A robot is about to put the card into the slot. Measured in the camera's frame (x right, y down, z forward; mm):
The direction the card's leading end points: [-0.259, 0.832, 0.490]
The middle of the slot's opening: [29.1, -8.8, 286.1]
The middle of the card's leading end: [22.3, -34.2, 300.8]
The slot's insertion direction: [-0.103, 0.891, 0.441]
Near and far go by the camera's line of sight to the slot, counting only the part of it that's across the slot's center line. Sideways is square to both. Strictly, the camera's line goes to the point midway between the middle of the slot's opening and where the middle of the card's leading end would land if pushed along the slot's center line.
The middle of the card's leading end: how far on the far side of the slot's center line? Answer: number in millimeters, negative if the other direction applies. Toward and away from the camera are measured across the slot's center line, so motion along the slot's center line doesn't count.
23.1
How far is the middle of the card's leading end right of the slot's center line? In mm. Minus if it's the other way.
-11.7
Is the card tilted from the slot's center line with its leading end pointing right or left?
Left
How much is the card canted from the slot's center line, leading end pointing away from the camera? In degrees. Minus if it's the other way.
2.8
